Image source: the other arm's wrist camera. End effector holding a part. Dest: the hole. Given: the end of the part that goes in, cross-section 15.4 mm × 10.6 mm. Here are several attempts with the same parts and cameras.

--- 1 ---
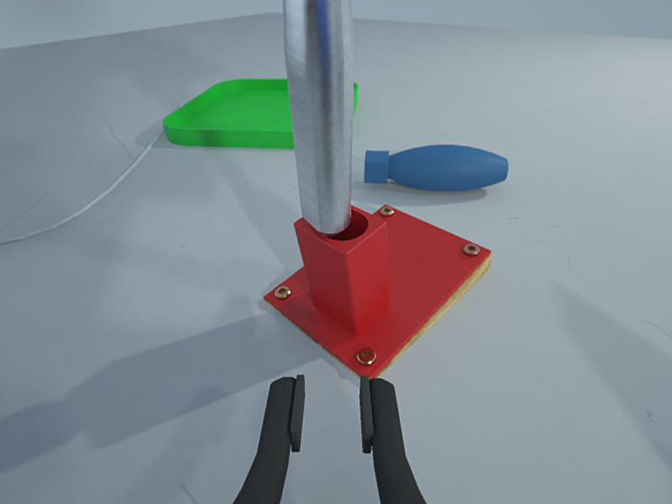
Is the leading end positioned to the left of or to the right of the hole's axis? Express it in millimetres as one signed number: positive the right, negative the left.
-3.8

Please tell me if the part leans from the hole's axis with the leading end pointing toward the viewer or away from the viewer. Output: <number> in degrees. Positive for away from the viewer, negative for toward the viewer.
6.4

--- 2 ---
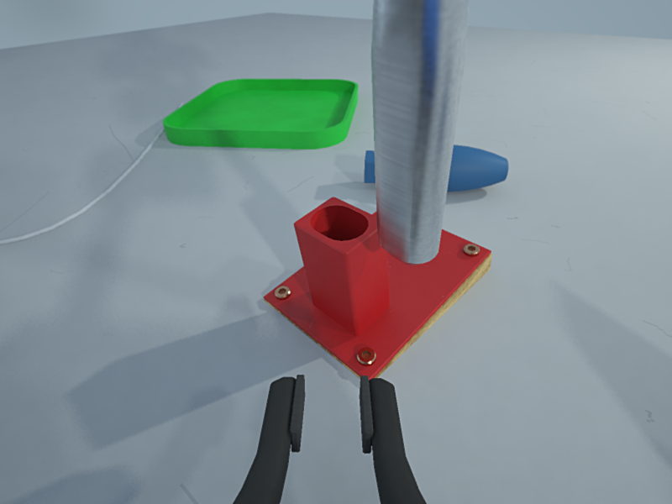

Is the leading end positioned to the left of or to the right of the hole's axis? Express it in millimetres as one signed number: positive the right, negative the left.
17.4

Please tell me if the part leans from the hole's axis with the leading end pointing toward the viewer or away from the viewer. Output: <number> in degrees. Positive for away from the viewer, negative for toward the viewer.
5.4

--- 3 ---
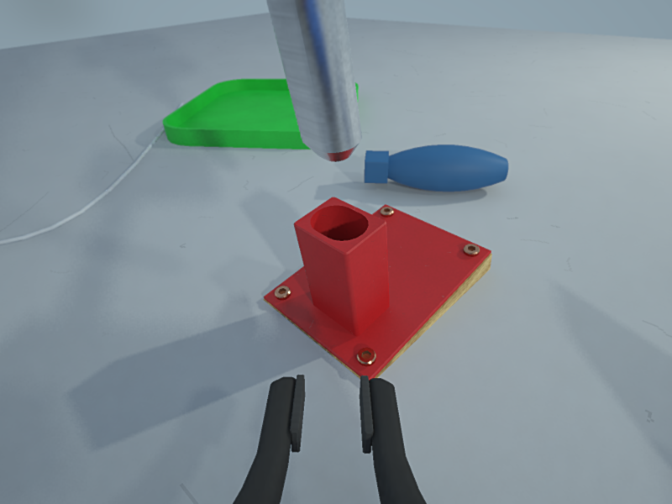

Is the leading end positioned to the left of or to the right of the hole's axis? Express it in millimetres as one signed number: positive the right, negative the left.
1.3

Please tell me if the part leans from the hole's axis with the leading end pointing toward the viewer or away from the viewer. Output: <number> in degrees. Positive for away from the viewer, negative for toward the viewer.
2.7

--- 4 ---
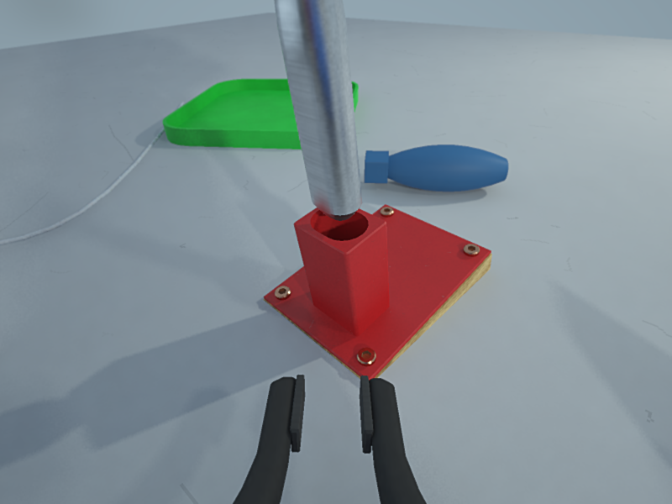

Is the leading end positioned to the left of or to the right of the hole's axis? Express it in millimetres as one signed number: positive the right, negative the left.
0.2

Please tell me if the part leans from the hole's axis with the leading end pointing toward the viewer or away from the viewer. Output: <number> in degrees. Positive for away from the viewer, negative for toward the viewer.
0.1

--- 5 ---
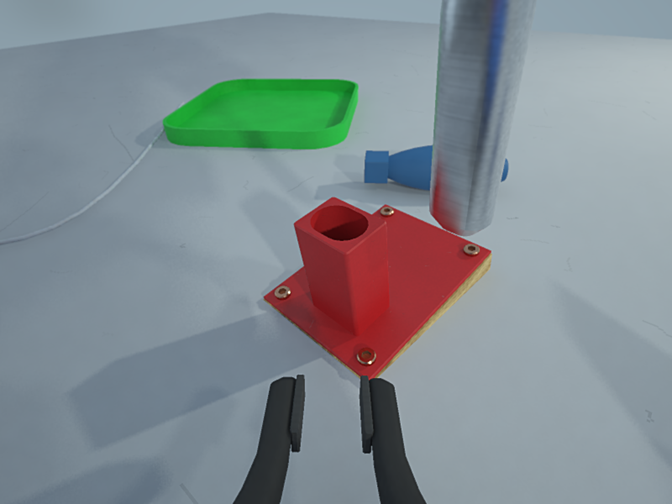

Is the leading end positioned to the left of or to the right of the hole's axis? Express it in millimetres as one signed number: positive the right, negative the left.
31.6

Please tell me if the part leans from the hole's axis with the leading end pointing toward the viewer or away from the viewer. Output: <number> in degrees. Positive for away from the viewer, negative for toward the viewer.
0.0

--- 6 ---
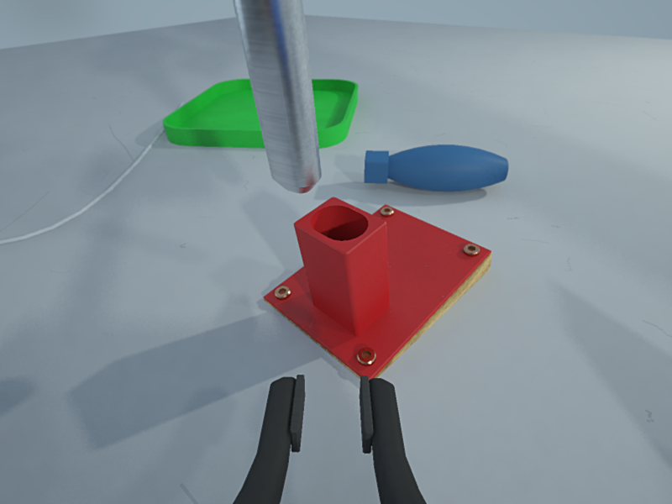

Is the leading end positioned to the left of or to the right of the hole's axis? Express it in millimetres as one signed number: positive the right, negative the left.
-9.8

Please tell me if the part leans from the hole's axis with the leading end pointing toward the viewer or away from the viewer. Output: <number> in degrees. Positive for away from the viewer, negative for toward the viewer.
3.4

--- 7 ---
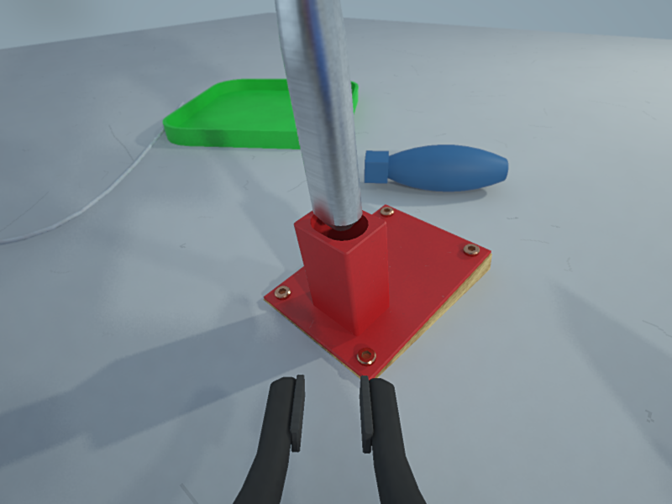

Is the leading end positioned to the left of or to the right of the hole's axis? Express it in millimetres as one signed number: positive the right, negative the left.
0.0

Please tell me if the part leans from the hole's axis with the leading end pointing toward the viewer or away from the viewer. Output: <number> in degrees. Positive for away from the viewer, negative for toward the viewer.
0.0

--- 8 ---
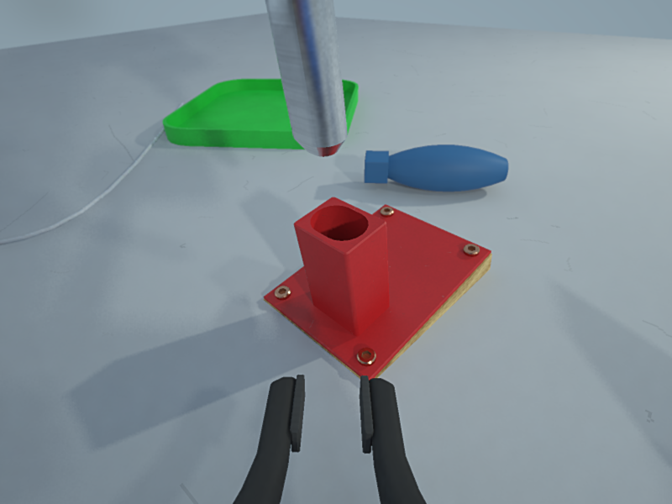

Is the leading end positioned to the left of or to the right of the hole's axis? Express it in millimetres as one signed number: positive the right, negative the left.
-1.5

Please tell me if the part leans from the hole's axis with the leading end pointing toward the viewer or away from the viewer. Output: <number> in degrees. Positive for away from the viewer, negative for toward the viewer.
0.0
